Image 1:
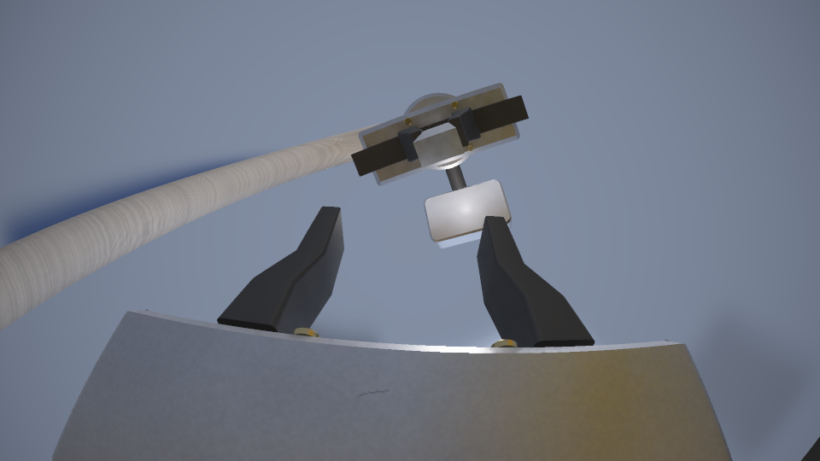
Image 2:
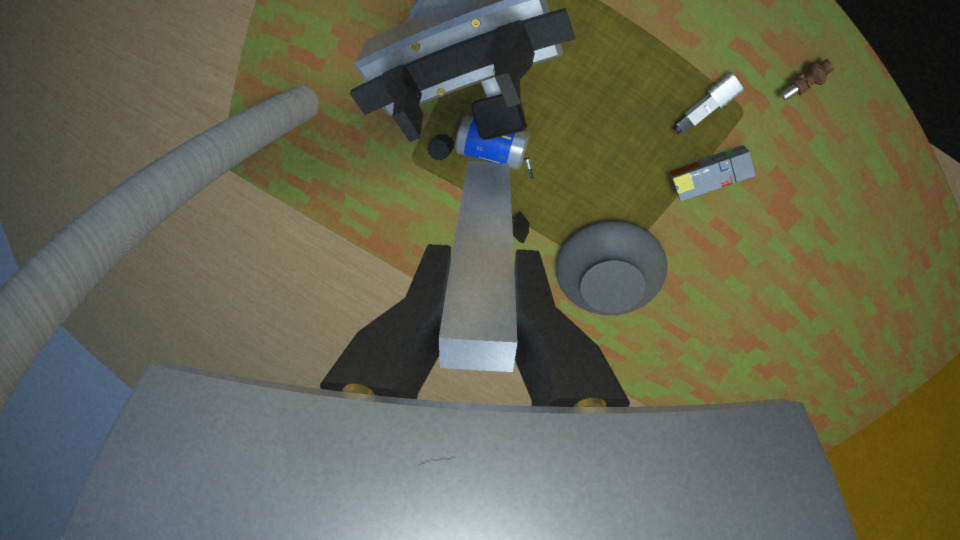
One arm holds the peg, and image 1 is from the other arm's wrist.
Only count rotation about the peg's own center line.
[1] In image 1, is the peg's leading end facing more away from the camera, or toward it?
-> toward
